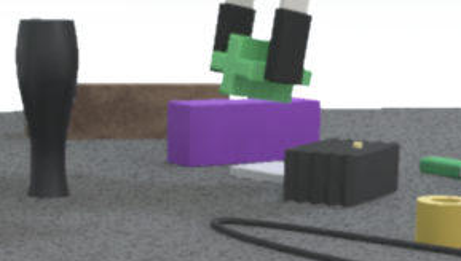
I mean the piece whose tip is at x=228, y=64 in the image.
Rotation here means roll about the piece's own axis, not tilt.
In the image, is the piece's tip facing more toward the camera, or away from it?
Toward
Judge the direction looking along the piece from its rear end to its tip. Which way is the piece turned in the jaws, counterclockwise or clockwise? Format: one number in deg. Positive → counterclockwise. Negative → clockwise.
5.6
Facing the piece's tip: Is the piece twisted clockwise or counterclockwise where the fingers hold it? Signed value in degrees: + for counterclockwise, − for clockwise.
-5.6
